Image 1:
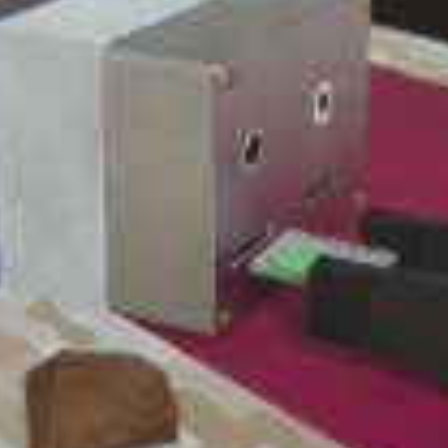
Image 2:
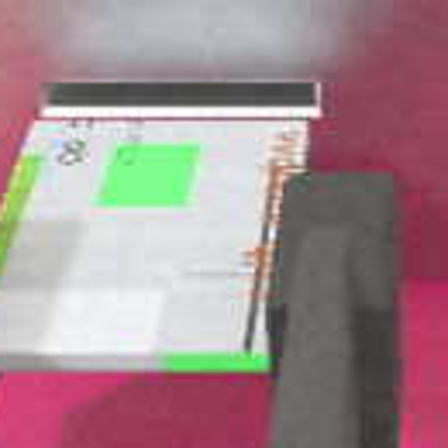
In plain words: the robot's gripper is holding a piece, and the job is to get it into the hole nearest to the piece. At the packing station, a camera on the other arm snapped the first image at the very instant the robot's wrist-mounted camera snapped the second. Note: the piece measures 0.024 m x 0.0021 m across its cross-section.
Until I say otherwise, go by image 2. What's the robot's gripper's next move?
It's lined up and straight, so push it straight in.
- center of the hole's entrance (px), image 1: (253, 243)
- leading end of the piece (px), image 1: (269, 248)
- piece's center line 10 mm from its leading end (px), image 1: (302, 257)
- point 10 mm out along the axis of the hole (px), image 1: (285, 251)
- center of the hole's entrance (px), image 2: (179, 98)
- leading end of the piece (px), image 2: (172, 130)
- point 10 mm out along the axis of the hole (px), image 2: (164, 157)
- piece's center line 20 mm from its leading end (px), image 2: (137, 264)
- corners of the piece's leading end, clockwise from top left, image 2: (34, 120), (307, 120), (308, 140), (38, 140)
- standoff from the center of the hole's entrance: 5.1 mm
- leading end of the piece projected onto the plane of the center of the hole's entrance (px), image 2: (179, 100)
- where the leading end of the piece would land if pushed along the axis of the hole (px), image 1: (253, 244)
